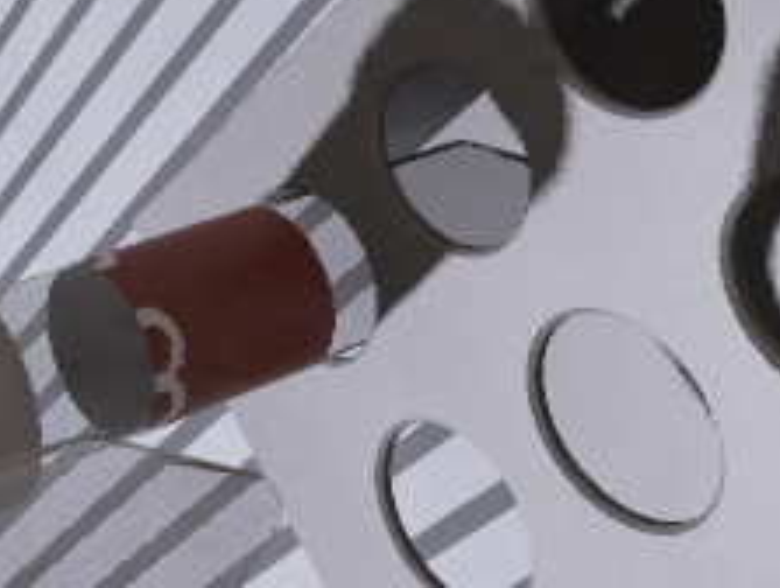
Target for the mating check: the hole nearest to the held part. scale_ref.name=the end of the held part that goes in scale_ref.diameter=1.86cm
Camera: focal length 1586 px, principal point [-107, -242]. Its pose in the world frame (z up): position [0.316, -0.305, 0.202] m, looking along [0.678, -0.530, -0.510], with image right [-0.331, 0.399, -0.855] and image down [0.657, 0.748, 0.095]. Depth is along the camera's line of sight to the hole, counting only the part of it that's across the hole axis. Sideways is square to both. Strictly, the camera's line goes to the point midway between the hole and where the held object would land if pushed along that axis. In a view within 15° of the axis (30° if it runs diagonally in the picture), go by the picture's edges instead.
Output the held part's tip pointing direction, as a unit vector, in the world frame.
[0.12, 0.02, -0.99]
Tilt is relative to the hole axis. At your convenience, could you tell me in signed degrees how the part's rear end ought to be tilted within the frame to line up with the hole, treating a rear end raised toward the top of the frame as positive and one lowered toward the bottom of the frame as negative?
-2°
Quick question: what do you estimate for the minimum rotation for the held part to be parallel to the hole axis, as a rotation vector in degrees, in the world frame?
[-1, 7, 0]
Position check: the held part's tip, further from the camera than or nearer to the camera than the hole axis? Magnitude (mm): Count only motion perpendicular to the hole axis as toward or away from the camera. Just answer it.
0 mm
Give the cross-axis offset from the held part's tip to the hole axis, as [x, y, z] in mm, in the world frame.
[0.1, 6.2, 0.0]
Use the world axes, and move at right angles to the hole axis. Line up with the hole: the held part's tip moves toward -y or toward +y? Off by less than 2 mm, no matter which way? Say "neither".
+y
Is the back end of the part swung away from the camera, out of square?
No
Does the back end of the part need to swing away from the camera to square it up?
Yes
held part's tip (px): [262, 502]
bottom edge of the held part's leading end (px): [275, 530]
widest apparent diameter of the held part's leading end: 62 px
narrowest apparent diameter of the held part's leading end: 37 px
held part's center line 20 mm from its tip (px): [85, 571]
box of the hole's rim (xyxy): [532, 314, 717, 528]
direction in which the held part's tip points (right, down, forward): [0.82, 0.00, 0.57]
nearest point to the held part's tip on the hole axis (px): [300, 577]
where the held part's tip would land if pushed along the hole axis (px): [579, 358]
